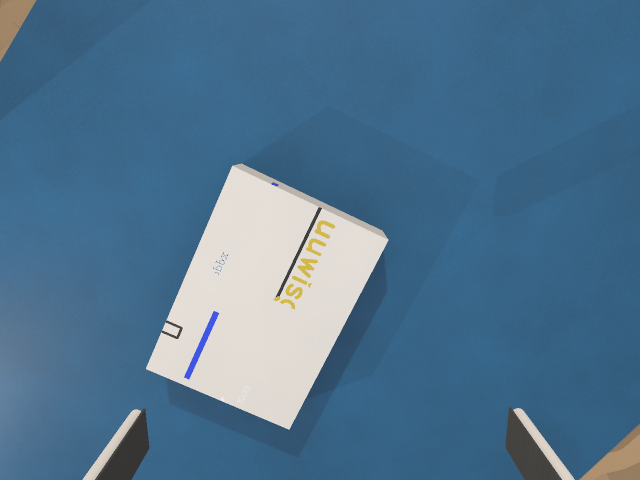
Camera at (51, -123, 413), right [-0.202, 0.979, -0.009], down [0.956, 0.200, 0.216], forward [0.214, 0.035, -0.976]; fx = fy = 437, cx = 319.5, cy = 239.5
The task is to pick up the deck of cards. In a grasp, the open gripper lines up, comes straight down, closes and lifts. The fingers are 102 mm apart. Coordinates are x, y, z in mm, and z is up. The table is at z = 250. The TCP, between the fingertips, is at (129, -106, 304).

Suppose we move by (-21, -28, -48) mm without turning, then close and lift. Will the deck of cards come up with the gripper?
Yes.

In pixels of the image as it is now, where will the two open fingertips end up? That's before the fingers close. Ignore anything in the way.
(131, 286) and (400, 284)

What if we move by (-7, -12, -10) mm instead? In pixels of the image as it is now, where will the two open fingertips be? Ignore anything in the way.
(123, 380) and (461, 379)

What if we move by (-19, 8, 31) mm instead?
(139, 452) and (635, 451)

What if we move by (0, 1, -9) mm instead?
(163, 409) and (498, 408)

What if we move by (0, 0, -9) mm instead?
(158, 410) and (495, 409)
